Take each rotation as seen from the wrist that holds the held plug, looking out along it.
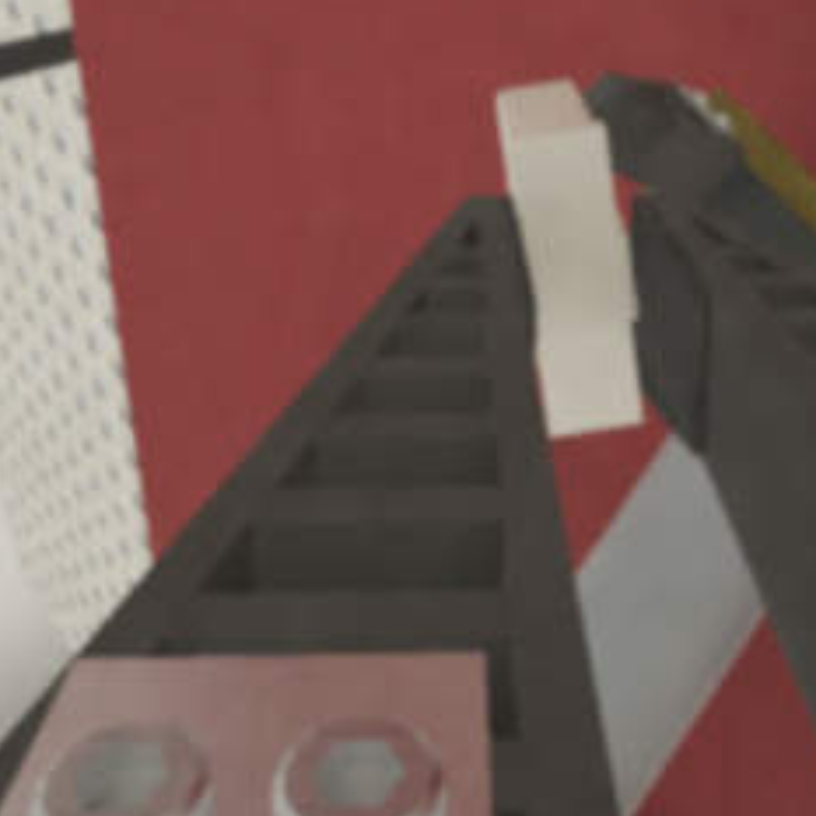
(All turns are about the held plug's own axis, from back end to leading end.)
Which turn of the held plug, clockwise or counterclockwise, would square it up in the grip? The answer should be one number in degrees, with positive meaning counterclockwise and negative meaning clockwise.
-9
